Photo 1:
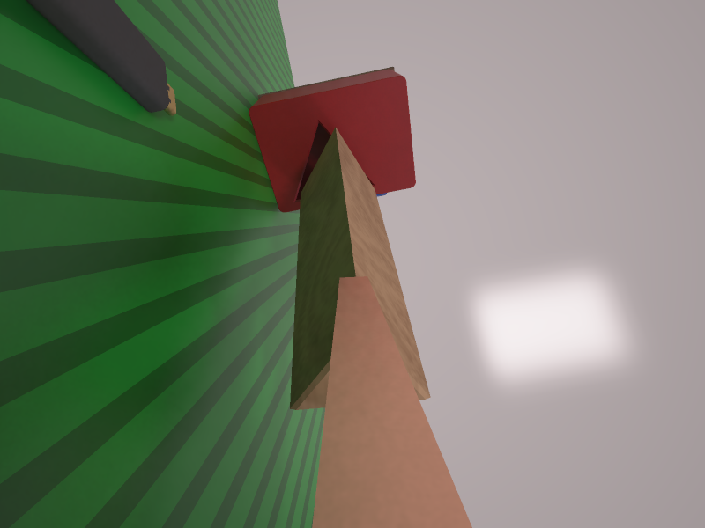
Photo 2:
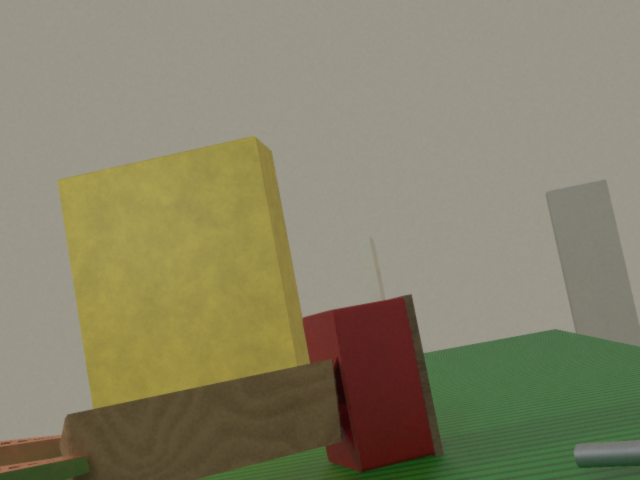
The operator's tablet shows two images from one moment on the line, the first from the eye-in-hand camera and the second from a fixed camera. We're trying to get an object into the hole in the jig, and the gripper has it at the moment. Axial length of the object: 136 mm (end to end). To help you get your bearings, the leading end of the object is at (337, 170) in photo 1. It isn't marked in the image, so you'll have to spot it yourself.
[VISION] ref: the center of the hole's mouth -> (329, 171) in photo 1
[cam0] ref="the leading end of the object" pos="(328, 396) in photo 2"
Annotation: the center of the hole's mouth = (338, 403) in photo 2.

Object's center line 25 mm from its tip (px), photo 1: (339, 192)
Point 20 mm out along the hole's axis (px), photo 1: (329, 183)
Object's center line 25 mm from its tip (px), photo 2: (285, 406)
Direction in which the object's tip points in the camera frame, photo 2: [0.89, -0.13, 0.43]
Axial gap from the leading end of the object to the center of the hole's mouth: 5 mm
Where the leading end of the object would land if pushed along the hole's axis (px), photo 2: (336, 394)
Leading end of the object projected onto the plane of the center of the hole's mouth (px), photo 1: (336, 168)

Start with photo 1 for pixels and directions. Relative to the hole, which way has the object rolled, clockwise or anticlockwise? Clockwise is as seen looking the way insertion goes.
Clockwise

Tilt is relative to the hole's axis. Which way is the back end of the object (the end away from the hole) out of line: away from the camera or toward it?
Away from the camera

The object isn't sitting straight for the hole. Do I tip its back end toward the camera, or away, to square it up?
Toward

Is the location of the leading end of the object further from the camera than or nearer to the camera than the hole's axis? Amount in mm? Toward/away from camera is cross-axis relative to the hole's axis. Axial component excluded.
Nearer, 1 mm

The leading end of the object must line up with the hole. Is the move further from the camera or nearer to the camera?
Further

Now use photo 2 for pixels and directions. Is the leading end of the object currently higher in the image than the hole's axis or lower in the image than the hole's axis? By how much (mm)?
Higher, 5 mm

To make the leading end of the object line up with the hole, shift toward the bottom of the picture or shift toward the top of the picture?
Down
